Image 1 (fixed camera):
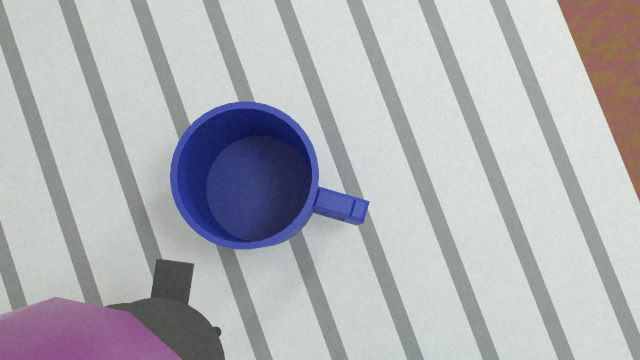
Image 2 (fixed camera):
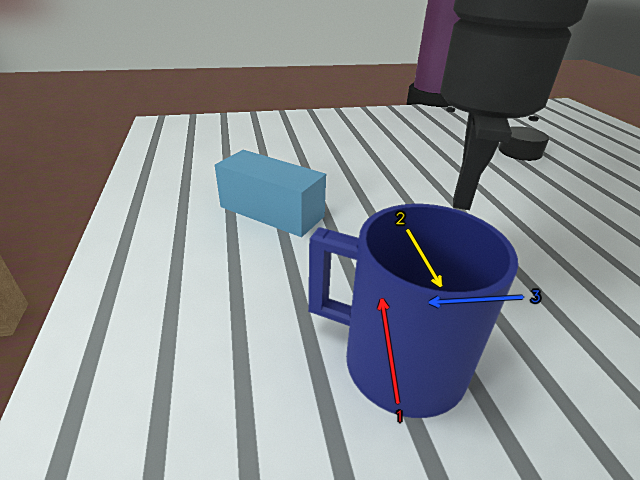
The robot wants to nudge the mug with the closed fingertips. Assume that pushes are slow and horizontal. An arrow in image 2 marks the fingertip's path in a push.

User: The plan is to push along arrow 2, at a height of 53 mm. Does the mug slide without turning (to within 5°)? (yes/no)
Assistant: no

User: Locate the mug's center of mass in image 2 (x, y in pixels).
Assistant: (406, 313)
